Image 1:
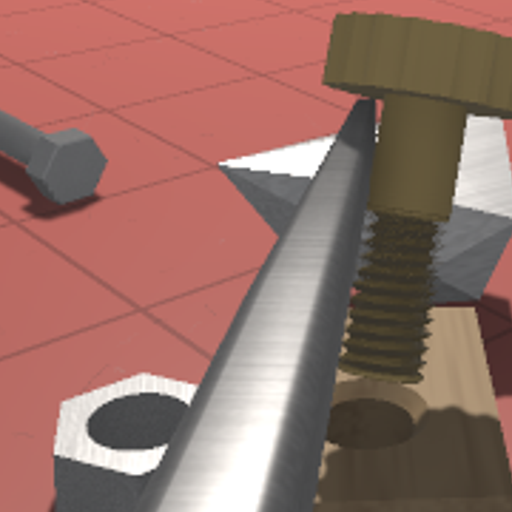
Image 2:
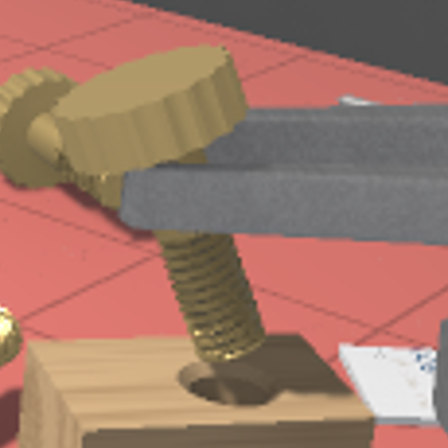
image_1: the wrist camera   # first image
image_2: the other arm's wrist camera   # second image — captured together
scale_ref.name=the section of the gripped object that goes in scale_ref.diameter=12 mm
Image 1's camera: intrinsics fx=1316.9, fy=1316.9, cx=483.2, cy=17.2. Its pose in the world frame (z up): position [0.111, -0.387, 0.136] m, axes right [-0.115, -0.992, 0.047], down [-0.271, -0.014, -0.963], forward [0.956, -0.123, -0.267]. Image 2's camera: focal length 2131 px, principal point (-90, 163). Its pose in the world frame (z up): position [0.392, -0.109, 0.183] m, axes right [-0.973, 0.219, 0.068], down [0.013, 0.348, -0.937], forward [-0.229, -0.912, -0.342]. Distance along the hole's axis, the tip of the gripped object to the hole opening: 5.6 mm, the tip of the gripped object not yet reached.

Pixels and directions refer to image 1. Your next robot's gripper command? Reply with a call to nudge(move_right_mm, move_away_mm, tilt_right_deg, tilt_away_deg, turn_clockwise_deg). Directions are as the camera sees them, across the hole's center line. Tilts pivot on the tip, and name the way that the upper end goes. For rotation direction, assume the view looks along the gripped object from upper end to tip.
nudge(-1.6, 0.1, -8, -23, 0)

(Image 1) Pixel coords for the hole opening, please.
(366, 412)

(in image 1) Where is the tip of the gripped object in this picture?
(379, 375)

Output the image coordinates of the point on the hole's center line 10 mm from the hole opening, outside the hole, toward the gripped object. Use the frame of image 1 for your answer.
(368, 344)

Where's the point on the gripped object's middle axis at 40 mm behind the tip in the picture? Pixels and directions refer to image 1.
(430, 76)

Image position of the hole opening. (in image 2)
(230, 382)

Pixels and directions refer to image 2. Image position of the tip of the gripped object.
(232, 346)

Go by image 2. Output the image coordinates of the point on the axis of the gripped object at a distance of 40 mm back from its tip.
(152, 116)

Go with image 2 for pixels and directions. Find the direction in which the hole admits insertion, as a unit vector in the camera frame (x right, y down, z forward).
[-0.07, 0.94, 0.34]

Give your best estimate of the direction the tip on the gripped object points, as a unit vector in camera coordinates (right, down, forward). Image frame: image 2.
[0.34, 0.91, 0.25]

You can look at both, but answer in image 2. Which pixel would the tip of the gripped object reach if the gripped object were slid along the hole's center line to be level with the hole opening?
(227, 378)

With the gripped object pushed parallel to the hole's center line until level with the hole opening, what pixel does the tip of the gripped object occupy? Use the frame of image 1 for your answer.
(378, 412)

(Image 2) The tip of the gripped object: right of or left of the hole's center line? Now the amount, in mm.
Left, 0.5 mm
